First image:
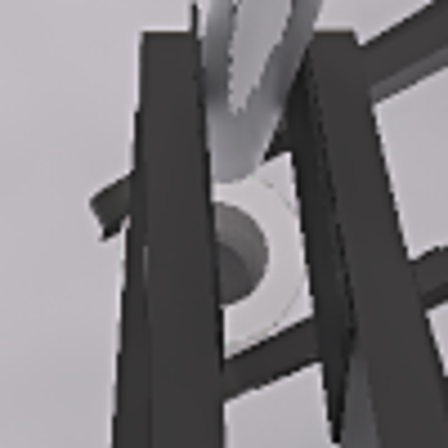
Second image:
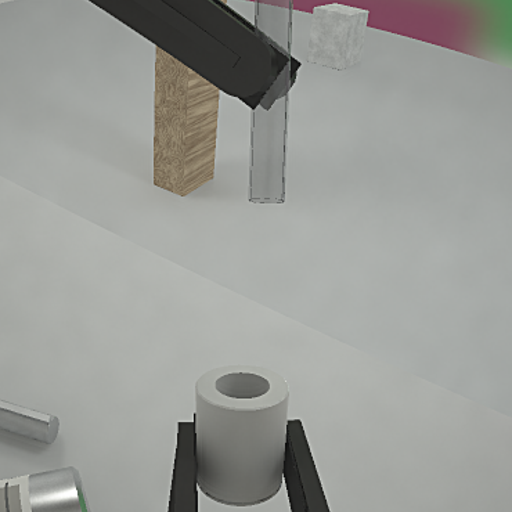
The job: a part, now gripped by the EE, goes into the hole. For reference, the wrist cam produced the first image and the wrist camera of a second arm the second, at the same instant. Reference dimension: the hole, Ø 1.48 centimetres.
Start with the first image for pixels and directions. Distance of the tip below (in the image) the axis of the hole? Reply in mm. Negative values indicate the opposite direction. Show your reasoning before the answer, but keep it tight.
Tip at (224, 144), hole at (212, 254)
Gap along the axis ≈ 49.8 mm
Pushed straight in, it lands at (201, 225)
Its miss has a component of 28.9 px up in the image
Scale that way ≈ 7.17 px/mm
Offset = 28.9 / 7.17 = 4.0 mm
Final answer: -4.0
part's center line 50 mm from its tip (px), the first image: (263, 7)
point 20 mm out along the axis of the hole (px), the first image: (221, 228)
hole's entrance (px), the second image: (242, 385)
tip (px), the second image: (266, 200)
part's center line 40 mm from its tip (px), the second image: (272, 33)
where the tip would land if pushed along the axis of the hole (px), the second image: (258, 385)
